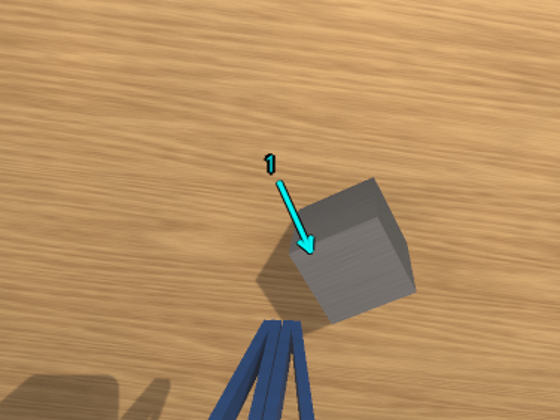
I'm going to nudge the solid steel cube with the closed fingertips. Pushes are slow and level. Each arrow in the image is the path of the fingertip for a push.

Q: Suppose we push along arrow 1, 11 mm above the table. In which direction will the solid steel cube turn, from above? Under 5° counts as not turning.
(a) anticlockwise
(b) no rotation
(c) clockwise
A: a
